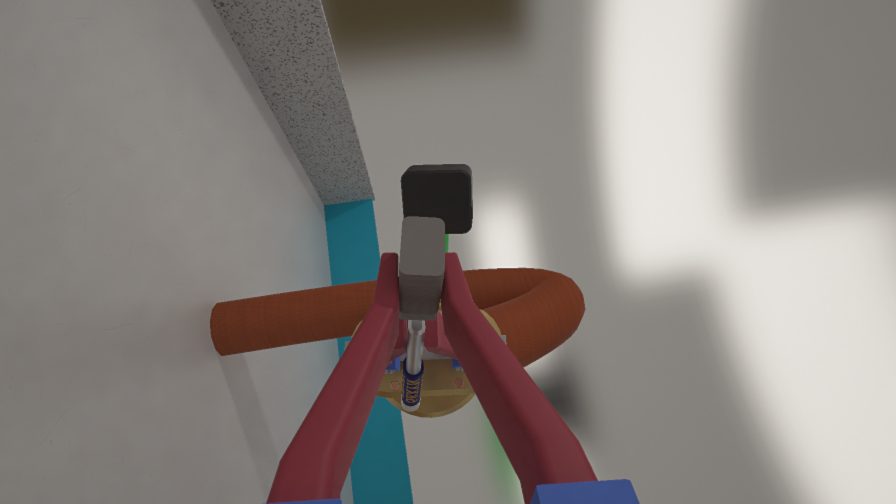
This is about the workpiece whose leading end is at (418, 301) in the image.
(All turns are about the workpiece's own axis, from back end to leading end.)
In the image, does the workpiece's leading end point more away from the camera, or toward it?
Away
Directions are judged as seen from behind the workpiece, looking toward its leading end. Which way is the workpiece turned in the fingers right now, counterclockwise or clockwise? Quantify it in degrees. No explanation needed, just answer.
Clockwise, 4°
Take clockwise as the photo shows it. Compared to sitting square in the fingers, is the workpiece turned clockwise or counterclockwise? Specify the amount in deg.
Clockwise, 4°
